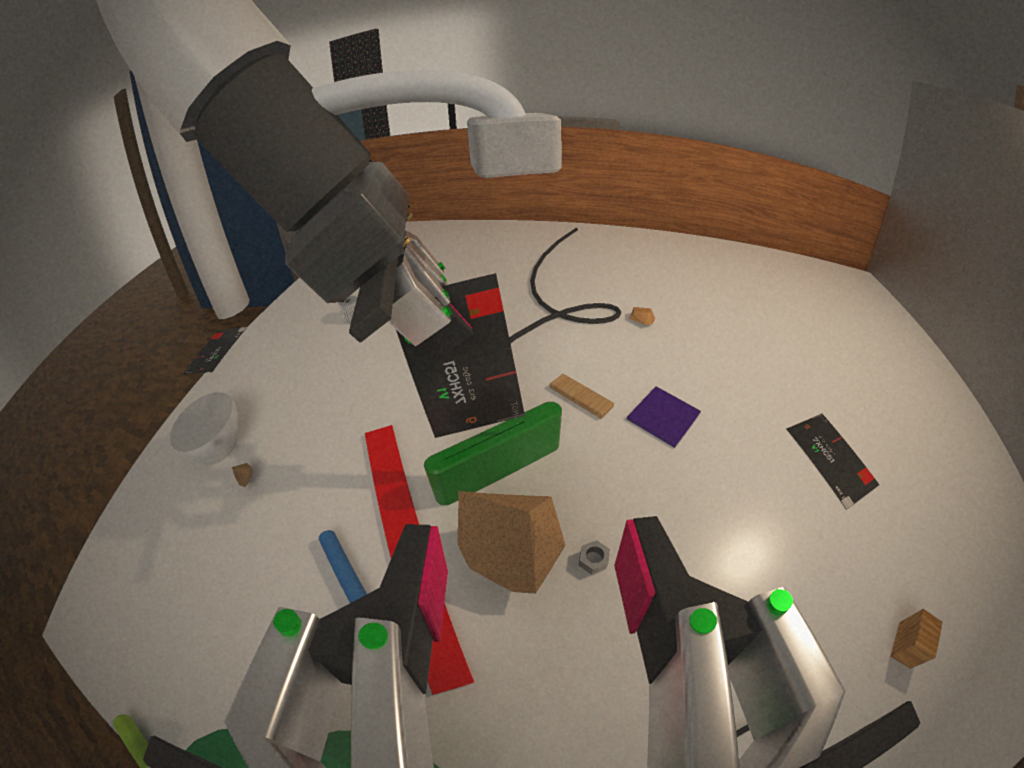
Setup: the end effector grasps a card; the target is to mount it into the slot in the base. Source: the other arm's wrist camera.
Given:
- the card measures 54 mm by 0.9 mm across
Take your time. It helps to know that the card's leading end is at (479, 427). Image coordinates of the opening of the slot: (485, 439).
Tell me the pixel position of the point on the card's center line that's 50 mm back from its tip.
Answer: (458, 351)
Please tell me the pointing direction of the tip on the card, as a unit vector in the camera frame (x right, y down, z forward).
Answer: [0.18, 0.82, 0.54]
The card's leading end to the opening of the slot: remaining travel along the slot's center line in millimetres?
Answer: 9 mm
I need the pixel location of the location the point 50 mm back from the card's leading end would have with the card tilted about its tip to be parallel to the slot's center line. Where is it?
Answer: (470, 359)
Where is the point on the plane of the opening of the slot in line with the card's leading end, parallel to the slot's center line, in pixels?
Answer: (481, 437)
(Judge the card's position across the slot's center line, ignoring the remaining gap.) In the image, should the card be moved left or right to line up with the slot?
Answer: Right
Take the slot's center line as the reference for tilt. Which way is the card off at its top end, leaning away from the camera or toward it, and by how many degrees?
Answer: Away from the camera, 10°
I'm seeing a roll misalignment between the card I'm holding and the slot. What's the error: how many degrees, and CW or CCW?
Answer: 20° CW
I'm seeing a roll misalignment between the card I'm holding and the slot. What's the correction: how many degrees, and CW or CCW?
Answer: 20° CCW
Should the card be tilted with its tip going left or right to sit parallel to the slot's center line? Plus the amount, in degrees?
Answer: Left, 7°
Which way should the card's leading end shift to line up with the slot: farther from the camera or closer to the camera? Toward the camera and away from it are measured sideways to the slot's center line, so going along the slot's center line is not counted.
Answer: Closer
